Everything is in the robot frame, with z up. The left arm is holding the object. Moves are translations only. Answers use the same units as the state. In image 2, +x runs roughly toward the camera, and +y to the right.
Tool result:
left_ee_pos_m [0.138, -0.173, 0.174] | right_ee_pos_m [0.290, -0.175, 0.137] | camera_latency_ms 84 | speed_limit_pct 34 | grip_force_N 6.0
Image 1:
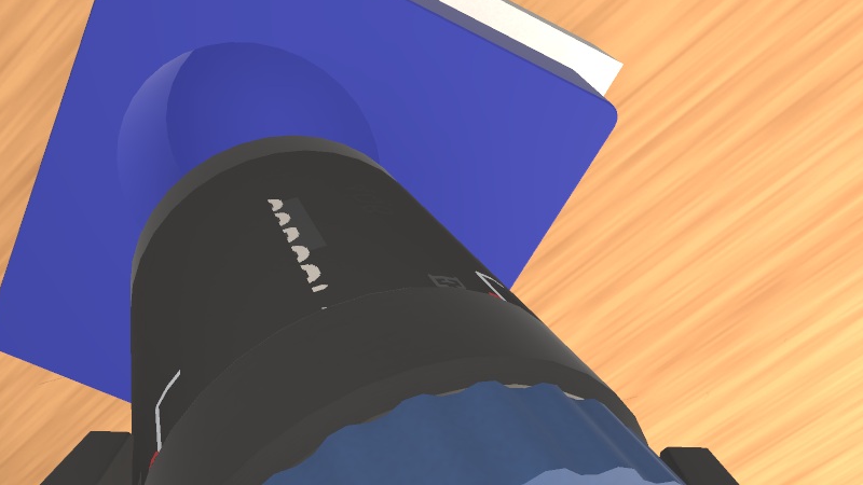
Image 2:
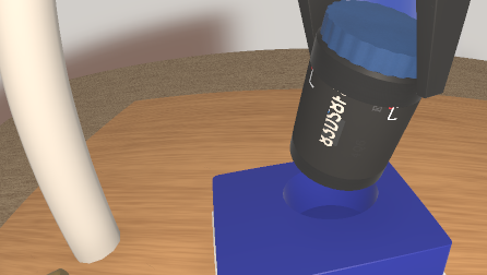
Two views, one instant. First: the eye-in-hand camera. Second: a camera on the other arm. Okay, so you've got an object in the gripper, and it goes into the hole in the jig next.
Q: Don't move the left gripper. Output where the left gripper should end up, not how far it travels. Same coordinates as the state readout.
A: [0.138, -0.173, 0.174]
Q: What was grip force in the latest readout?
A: 6.0 N
